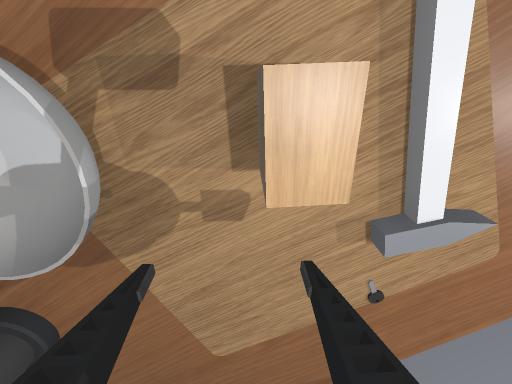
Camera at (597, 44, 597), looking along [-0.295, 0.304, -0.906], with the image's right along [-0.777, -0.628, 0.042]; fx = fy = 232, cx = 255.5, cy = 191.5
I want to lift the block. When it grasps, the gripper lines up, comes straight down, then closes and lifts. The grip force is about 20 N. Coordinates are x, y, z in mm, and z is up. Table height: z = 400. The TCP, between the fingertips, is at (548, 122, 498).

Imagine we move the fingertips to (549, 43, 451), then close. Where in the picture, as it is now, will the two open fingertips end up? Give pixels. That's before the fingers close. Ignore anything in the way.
(243, 136) and (368, 136)

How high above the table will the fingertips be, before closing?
51 mm

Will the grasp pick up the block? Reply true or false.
true

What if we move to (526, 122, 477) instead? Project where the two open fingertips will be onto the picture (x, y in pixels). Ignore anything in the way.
(197, 260) and (317, 258)

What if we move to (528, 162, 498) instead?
(152, 323) and (279, 319)

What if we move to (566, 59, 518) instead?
(176, 179) and (390, 177)

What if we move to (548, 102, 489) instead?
(177, 235) and (320, 233)

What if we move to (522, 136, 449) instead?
(197, 250) and (298, 248)

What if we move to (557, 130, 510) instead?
(122, 286) and (282, 283)

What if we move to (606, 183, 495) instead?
(9, 284) and (154, 281)

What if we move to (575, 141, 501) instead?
(89, 271) and (241, 267)
